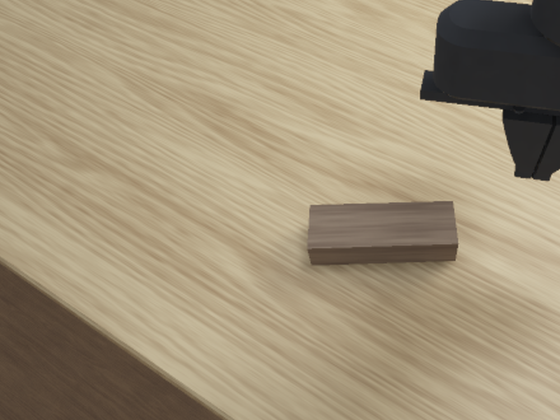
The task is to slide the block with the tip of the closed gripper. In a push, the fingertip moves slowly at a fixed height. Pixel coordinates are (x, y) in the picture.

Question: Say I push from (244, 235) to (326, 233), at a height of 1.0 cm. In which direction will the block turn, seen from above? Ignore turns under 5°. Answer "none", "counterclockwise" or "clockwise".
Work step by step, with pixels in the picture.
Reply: In the picture, it goes mostly right.
The center of mass is at (382, 232).
The push's line passes through the center of mass.
Pushing right, through the center of mass, slides it with almost no turn.
Answer: none
